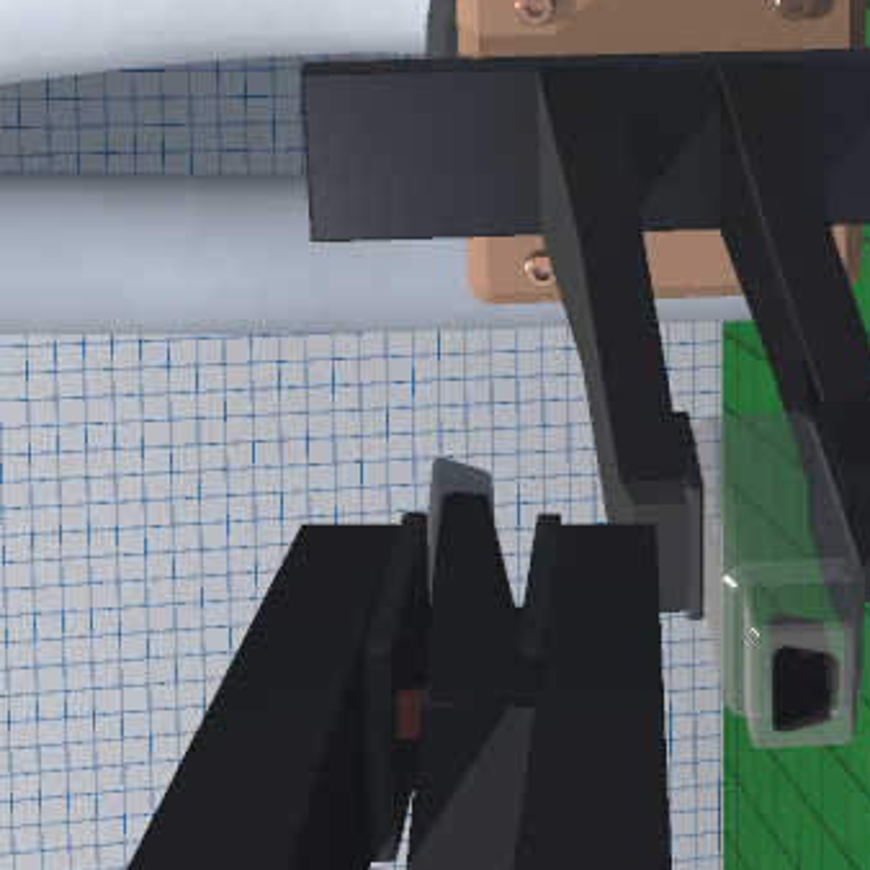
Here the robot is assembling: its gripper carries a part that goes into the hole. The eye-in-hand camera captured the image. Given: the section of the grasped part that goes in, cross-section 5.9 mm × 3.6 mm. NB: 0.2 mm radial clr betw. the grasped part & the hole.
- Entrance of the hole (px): (805, 688)
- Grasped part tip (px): (458, 501)
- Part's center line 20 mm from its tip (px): (464, 662)
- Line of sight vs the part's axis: 24°
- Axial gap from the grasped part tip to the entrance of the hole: 9.9 mm
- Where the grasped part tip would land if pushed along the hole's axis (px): (462, 433)
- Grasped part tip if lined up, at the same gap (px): (825, 770)
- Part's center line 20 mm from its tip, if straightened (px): (448, 676)

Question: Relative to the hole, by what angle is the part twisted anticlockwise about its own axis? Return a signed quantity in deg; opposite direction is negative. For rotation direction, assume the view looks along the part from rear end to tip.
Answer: -8

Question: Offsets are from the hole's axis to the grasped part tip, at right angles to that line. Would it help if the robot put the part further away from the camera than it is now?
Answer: Yes

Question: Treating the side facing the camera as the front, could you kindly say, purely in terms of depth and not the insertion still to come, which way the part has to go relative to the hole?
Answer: Toward the back

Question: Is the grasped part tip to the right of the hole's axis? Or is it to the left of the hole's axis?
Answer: Left

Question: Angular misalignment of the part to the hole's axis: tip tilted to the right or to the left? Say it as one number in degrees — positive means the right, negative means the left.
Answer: -3

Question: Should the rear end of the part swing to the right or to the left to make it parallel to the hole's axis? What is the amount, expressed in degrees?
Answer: 3° left

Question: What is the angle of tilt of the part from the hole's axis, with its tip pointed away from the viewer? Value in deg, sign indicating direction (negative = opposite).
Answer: 2

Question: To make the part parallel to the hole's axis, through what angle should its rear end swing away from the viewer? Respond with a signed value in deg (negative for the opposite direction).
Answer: 2
